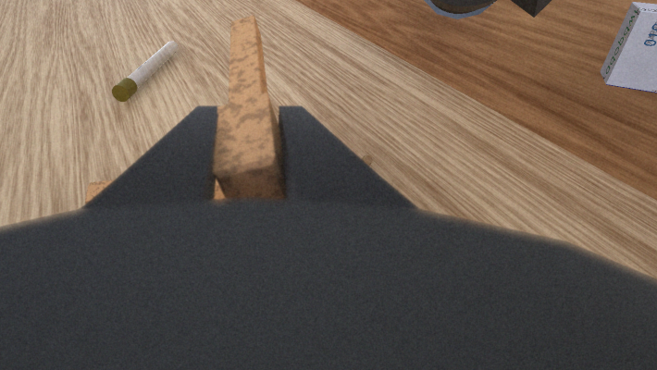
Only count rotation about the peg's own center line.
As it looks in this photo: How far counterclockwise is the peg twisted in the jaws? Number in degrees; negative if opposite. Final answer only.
18
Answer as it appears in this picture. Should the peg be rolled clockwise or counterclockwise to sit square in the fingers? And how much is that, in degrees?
18° clockwise
